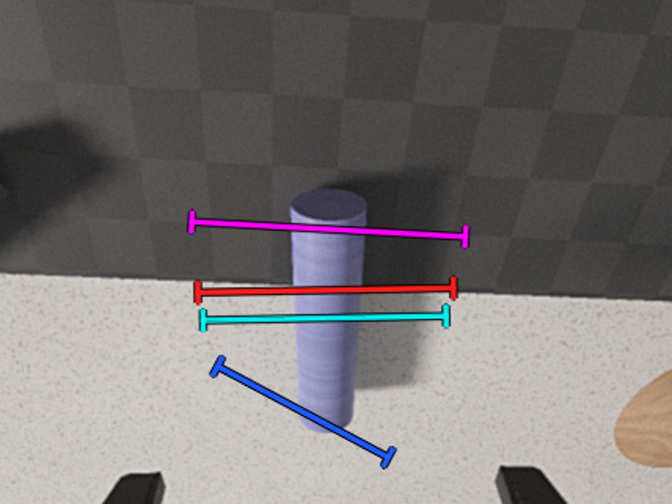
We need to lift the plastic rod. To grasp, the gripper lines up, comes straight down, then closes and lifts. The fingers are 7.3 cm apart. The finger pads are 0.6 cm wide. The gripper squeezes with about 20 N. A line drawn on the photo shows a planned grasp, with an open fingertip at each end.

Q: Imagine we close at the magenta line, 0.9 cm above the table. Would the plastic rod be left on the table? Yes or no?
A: No
